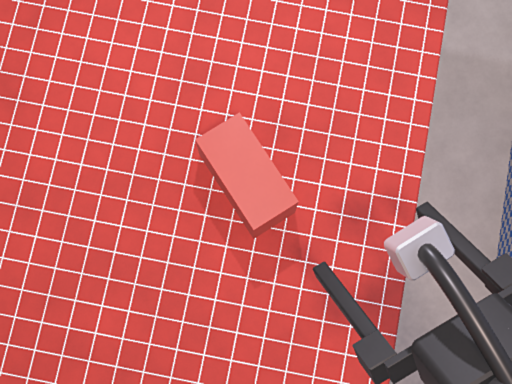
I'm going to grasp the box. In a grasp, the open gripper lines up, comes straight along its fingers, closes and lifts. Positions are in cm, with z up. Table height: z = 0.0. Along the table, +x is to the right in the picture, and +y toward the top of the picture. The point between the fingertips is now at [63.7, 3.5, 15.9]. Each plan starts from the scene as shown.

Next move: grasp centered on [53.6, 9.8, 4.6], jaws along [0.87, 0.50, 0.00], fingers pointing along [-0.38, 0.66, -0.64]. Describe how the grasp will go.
It's held firmly, and lifts cleanly.

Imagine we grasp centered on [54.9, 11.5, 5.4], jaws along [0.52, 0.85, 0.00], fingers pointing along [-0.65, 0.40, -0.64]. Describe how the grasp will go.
A finger hits the box on the way in.

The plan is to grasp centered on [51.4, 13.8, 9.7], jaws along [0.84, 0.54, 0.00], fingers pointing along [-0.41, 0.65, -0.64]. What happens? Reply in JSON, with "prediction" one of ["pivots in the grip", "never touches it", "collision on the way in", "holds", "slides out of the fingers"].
{"prediction": "never touches it"}

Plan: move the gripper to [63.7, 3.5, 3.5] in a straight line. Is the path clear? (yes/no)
yes

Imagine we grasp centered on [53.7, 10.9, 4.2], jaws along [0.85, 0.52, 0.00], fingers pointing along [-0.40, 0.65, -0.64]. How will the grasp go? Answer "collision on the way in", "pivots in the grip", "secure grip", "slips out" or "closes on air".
secure grip

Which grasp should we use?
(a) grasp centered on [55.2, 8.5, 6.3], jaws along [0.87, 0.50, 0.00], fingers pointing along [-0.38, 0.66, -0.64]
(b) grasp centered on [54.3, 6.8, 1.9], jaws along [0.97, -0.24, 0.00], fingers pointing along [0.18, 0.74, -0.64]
(a)

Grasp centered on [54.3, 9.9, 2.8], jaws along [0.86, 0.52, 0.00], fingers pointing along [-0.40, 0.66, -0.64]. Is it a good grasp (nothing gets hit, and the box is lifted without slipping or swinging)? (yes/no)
yes

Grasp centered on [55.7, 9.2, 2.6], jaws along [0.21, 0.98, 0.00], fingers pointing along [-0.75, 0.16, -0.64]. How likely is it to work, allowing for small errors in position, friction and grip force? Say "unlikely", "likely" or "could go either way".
unlikely

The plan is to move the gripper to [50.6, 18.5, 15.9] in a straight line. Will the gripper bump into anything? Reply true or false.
false

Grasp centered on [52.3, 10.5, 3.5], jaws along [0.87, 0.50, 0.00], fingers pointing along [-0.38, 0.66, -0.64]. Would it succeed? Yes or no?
Yes

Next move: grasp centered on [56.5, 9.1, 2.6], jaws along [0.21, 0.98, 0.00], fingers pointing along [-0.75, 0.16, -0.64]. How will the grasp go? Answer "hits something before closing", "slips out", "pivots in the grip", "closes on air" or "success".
slips out

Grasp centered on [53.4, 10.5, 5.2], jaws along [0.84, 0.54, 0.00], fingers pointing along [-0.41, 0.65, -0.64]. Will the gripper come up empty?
No
